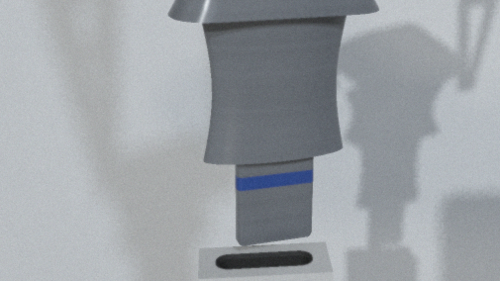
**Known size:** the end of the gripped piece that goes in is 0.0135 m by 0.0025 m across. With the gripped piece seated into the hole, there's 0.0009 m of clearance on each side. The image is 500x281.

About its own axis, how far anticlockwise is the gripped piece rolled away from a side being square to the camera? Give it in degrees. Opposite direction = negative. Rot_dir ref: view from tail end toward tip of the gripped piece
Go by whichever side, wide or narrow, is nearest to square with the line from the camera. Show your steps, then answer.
Across its tip, its midline runs from (238, 243) to (308, 233)
Square to the camera, that would run from (237, 238) to (311, 238)
So it's rolled about 19° anticlockwise
Answer: 19
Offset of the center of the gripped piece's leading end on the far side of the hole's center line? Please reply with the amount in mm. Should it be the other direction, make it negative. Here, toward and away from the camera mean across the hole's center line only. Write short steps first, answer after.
Tip at (274, 238), hole at (264, 259)
Gap along the axis ≈ 2.5 mm
Pushed straight in, it lands at (274, 251)
Its miss has a component of 8.2 px further from the camera
Scale that way ≈ 2.64 px/mm
Offset = 8.2 / 2.64 = 3.1 mm
Answer: 3.1
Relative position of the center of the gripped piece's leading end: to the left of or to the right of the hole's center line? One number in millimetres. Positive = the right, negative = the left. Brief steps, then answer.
Tip at (274, 238), hole at (264, 259)
Gap along the axis ≈ 2.5 mm
Pushed straight in, it lands at (274, 251)
Its miss has a component of 10.5 px to the right
Scale that way ≈ 5.8 px/mm
Offset = 10.5 / 5.8 = 1.8 mm
Answer: 1.8
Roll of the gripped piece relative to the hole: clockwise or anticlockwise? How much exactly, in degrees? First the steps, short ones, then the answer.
Across its tip, its midline runs from (238, 243) to (308, 233)
Matched to the hole, that would run from (237, 239) to (310, 237)
So it's rolled about 16° anticlockwise
Answer: 16° anticlockwise
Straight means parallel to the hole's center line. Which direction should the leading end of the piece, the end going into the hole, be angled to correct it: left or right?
right
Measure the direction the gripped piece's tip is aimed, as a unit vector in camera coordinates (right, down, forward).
[-0.01, 0.93, 0.36]
